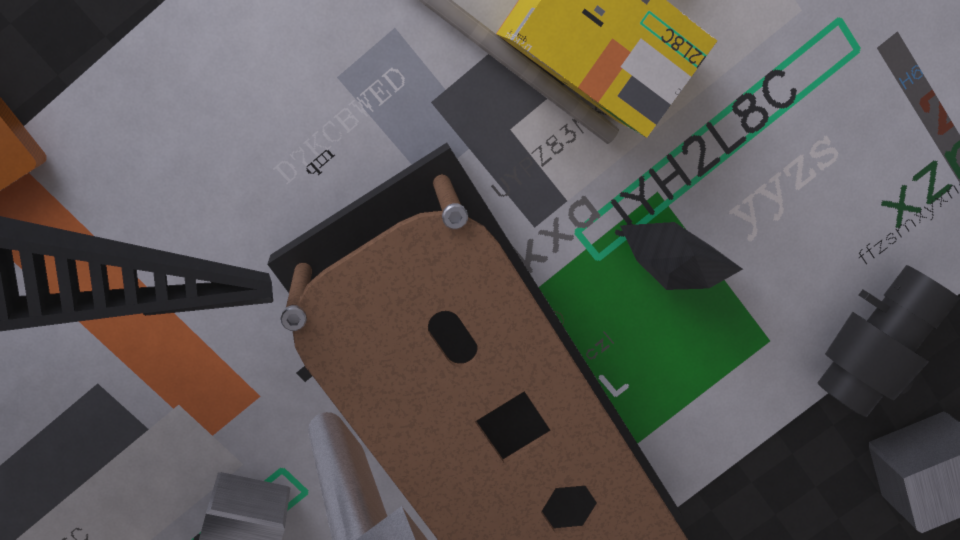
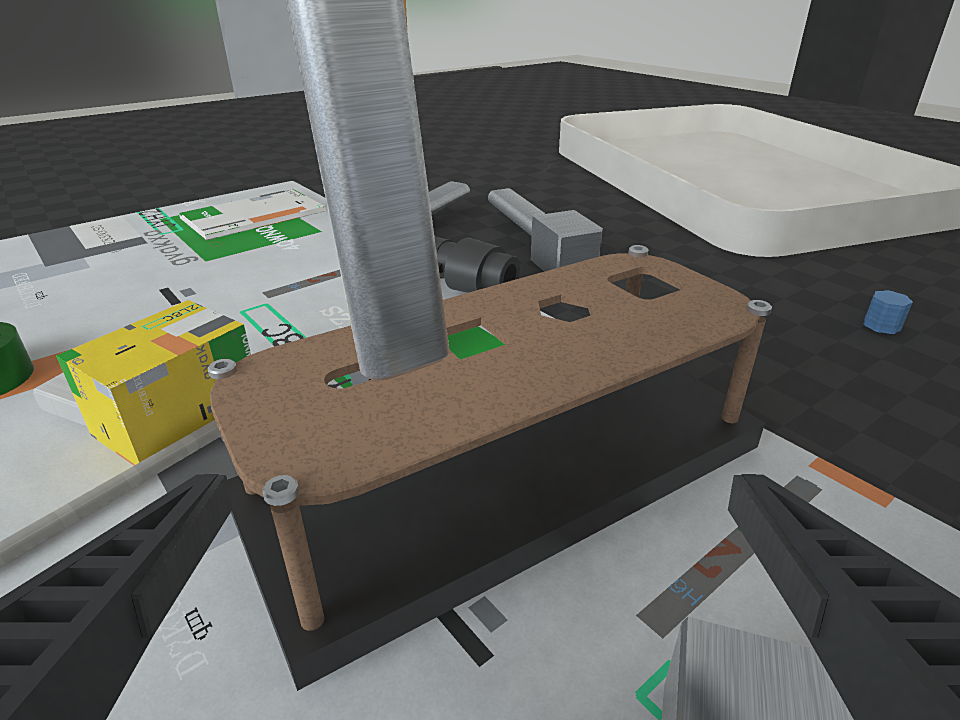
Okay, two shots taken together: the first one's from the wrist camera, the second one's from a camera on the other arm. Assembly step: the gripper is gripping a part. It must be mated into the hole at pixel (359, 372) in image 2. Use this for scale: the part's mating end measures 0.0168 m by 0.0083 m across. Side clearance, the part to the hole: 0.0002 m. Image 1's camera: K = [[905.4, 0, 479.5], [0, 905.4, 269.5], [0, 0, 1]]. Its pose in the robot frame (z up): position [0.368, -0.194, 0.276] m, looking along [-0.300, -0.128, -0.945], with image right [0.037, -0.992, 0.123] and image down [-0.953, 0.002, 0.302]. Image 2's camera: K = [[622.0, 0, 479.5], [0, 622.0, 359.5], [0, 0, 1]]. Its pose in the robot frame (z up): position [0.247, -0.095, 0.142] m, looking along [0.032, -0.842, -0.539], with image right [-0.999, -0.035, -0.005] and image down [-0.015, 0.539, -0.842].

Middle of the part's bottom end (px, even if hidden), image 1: (336, 440)
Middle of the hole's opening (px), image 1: (453, 339)
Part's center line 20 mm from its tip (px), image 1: (346, 475)
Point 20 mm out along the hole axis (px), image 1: (461, 371)
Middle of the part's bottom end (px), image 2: (406, 365)
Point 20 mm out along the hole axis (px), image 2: (350, 297)
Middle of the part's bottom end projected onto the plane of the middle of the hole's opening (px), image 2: (414, 456)
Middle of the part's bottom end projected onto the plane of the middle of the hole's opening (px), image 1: (338, 400)
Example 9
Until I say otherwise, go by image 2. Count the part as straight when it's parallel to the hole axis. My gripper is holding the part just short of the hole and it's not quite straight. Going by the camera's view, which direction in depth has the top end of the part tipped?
Away from the camera
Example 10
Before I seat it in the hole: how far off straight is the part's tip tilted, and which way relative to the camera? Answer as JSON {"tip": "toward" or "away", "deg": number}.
{"tip": "toward", "deg": 9.0}
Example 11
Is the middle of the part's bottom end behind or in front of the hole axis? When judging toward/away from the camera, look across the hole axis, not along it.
In front
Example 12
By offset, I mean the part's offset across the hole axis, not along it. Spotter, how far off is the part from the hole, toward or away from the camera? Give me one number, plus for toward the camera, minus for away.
+33 mm
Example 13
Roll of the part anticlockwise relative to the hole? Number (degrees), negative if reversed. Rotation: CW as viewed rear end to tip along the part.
0.3
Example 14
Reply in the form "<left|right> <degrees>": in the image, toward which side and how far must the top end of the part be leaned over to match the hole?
right 3.8
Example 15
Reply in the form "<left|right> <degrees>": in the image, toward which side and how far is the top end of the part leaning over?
left 3.8
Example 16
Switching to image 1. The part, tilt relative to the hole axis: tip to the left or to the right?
Left
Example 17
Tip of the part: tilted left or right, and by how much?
Left by 8.4°
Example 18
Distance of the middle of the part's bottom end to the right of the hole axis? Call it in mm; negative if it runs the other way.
-31
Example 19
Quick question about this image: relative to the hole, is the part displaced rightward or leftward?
It's displaced leftward.
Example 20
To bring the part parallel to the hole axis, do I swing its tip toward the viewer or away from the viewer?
Toward
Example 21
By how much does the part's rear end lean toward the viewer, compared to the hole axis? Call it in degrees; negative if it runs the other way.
5.1
